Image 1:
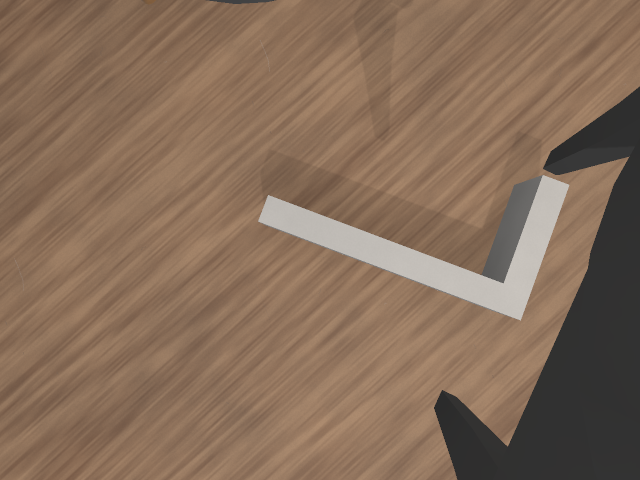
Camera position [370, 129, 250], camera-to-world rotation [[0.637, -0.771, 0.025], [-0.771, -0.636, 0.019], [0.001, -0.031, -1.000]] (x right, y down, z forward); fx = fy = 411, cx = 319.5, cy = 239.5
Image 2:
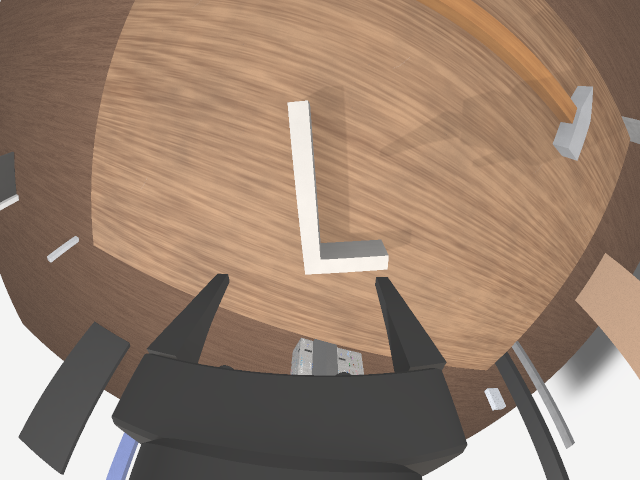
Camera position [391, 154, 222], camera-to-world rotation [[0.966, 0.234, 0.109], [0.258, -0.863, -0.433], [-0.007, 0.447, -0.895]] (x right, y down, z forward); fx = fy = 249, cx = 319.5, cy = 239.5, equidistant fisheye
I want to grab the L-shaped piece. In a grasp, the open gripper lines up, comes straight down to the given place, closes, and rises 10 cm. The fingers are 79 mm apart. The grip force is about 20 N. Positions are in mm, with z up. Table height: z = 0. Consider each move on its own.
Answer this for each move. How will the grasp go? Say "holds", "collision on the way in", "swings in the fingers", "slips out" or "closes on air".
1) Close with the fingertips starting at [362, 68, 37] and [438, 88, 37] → closes on air
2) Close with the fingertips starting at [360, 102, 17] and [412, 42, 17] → collision on the way in
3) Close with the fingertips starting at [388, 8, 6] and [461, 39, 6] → collision on the way in
